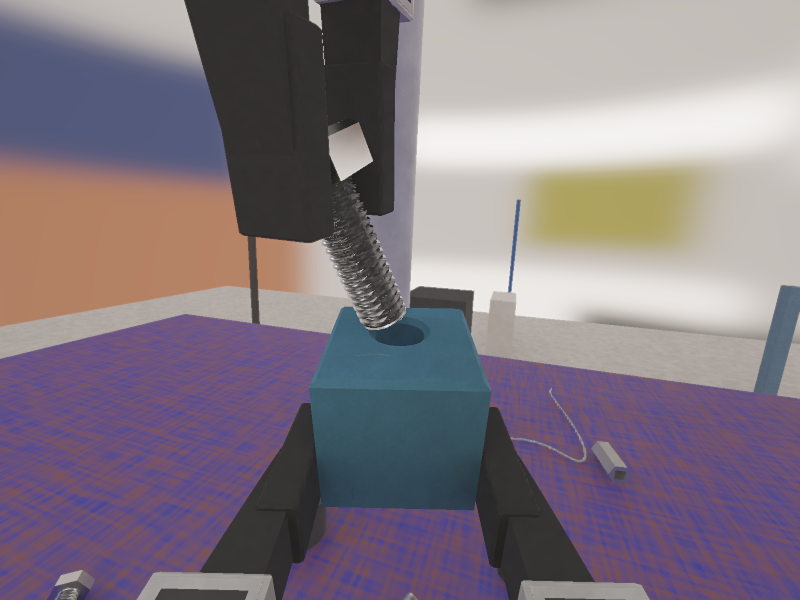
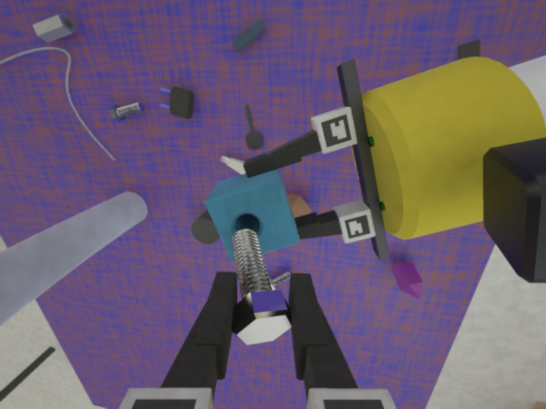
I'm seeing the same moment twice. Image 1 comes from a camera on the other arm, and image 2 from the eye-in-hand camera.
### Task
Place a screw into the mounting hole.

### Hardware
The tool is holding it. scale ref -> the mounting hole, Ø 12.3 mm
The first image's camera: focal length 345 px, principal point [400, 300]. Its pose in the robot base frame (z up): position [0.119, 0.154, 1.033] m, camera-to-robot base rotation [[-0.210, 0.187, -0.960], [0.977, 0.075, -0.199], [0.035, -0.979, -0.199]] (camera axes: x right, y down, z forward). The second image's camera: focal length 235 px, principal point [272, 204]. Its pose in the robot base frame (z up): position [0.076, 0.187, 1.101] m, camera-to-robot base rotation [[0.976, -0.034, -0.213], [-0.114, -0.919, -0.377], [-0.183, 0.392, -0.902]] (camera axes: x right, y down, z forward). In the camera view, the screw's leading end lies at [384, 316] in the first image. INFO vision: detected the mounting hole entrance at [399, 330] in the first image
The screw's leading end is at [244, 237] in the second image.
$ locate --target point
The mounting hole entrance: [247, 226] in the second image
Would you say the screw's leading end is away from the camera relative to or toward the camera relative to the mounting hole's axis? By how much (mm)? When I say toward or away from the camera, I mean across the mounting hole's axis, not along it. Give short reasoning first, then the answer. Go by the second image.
The second image: tip at [244, 237], mounting hole at [247, 226]
The first image: tip at [384, 316], mounting hole at [399, 330]
Let g be the gap along the axis, d the offset away from the second image's camera, and s the offset to the right in the second image
s ≈ -0.5 mm
In the second image it looks 5.1 mm out along the axis: 0.45 g + 0.89 d = 5.1
In the first image it looks 3.2 mm out along the axis: 0.88 g + 0.24 d - 0.41 s = 3.2
Solving: g = 2.1 mm, d = 4.7 mm
=> away, 4.7 mm

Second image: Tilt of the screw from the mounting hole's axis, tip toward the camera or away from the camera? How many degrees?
toward, 14 degrees
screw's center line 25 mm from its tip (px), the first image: [343, 225]
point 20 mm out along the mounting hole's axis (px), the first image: [400, 250]
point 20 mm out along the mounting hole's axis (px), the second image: [243, 249]
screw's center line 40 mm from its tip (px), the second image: [263, 321]
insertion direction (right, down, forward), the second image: [-0.02, -0.35, 0.94]
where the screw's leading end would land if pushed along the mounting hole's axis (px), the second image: [244, 235]
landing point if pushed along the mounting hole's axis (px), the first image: [384, 324]
